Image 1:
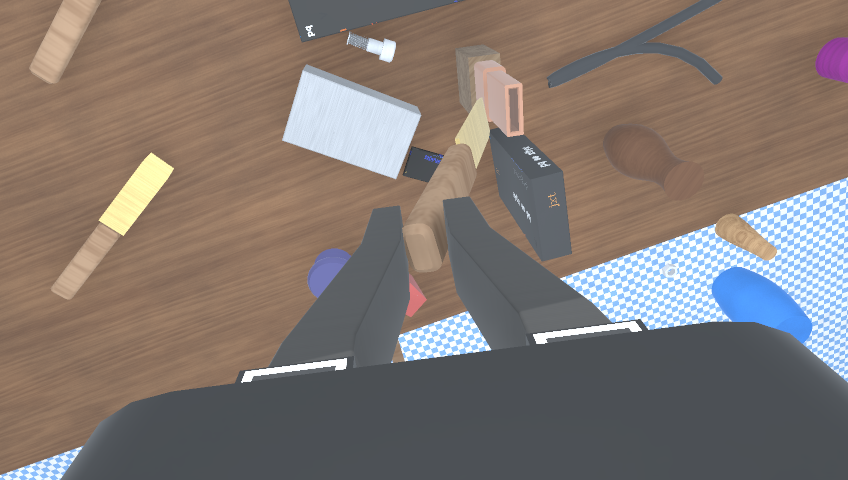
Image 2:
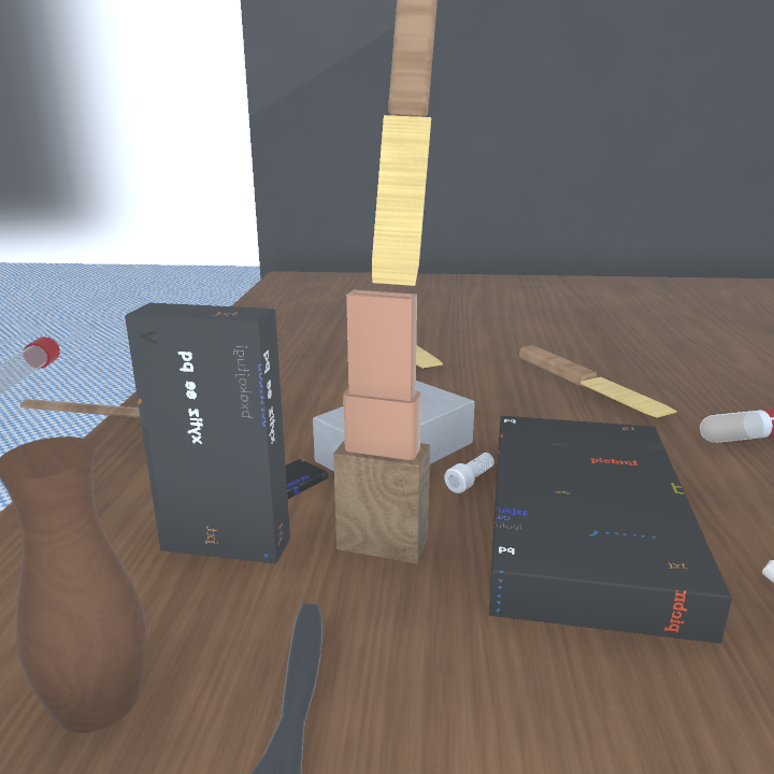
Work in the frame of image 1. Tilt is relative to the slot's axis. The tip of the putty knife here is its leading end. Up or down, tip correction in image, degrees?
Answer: Down 3°
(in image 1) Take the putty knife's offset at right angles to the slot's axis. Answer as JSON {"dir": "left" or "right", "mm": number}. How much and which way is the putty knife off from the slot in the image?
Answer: {"dir": "left", "mm": 13.8}
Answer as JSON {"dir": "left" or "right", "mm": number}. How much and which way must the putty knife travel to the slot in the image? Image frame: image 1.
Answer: {"dir": "right", "mm": 13.8}
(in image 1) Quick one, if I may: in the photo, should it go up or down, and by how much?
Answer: Up, 1.2 mm
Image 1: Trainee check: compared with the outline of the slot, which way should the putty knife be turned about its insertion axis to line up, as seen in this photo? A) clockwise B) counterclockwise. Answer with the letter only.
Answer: A
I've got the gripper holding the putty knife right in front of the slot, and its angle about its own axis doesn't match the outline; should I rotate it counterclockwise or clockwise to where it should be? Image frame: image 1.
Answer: Rotate it 9° clockwise.
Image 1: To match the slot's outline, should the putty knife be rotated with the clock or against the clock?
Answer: with
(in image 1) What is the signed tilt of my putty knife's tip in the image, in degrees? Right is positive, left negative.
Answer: 20°
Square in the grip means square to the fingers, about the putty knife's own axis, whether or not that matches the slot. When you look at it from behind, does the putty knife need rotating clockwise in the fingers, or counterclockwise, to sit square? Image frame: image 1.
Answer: clockwise
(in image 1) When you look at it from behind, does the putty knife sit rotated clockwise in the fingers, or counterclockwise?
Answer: counterclockwise
